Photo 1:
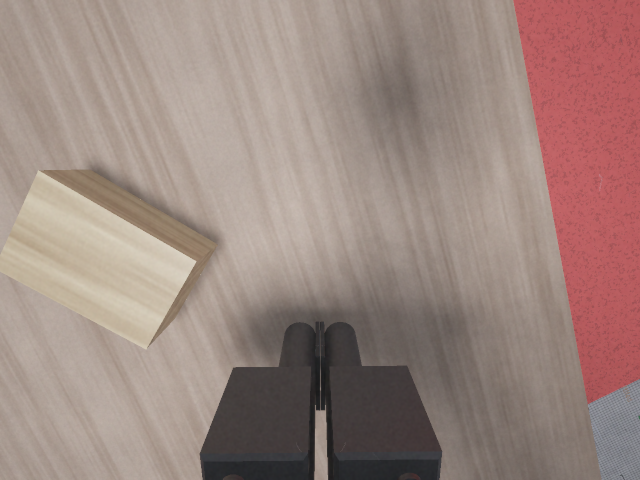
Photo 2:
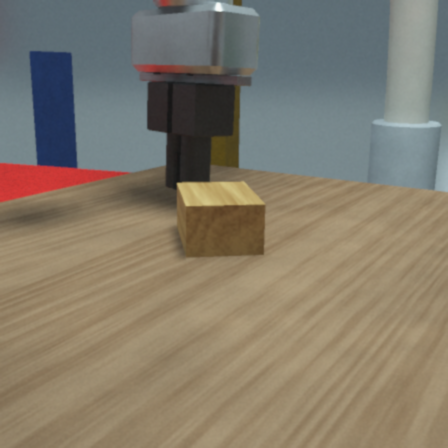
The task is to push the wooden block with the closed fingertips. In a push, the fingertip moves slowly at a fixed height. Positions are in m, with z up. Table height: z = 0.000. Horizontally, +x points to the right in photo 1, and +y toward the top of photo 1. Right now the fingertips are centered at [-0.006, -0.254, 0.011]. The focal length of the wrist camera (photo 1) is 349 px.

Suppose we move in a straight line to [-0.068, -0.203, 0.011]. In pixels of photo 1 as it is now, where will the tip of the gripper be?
[157, 220]

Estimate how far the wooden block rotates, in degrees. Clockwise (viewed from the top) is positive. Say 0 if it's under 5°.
-40

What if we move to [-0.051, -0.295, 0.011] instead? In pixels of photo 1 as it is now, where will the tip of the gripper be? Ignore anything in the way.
[217, 431]

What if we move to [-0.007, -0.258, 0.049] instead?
[318, 418]

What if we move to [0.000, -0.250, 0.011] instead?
[334, 336]

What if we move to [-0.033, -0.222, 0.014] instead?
[250, 271]
